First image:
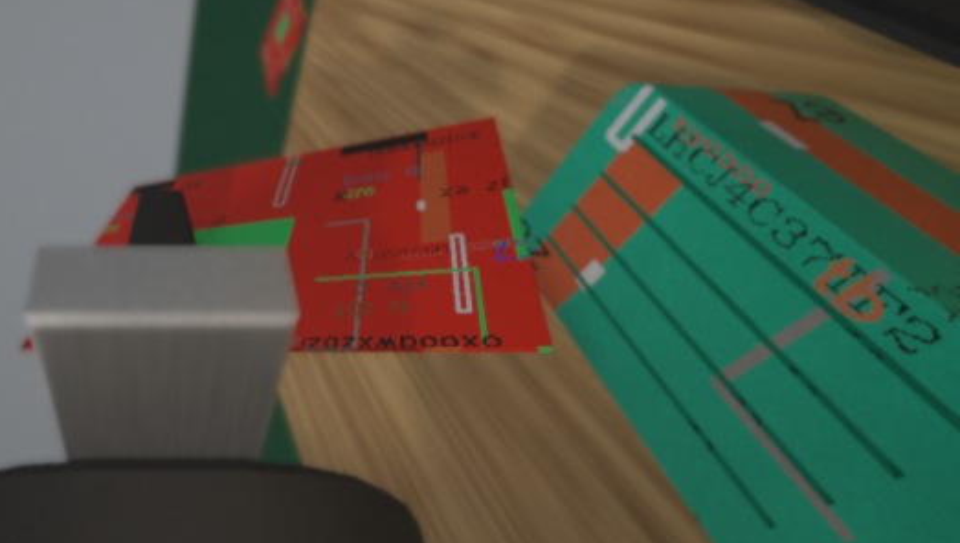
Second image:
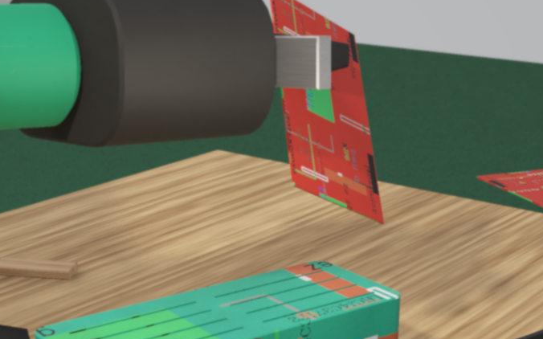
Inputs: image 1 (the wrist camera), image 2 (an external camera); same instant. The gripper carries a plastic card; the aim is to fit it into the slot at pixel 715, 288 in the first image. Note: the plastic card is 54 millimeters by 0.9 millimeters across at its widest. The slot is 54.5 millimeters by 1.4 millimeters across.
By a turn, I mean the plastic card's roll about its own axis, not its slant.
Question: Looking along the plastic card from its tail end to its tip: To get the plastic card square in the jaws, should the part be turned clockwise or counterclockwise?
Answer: clockwise
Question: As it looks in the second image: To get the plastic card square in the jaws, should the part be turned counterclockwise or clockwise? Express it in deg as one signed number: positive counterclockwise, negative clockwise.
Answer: 9
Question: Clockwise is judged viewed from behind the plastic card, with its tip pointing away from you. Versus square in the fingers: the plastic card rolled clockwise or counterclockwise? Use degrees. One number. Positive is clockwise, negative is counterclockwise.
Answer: -9
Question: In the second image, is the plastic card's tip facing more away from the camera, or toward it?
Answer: toward
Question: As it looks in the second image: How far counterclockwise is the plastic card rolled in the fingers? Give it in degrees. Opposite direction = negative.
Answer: -9
